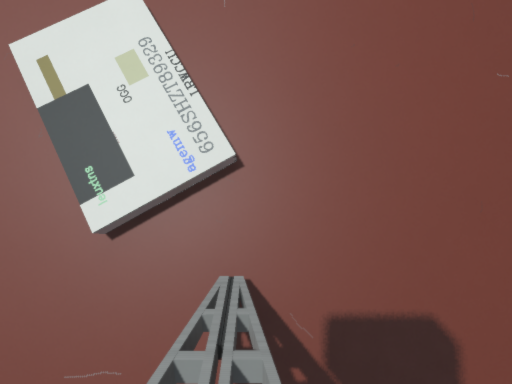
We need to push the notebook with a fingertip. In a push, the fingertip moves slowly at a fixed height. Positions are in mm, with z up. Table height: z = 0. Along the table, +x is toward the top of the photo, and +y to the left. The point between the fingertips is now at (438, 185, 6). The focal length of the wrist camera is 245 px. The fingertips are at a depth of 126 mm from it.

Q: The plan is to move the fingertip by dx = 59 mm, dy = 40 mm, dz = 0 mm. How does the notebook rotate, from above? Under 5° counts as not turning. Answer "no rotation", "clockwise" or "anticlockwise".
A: no rotation

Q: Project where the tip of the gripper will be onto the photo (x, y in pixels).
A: (163, 172)

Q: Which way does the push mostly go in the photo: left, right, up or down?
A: up

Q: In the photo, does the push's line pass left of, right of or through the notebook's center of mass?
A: Through it

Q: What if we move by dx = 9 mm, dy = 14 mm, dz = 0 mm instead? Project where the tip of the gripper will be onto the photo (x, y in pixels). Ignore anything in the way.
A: (205, 264)

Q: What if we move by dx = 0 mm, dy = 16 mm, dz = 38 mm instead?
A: (177, 298)
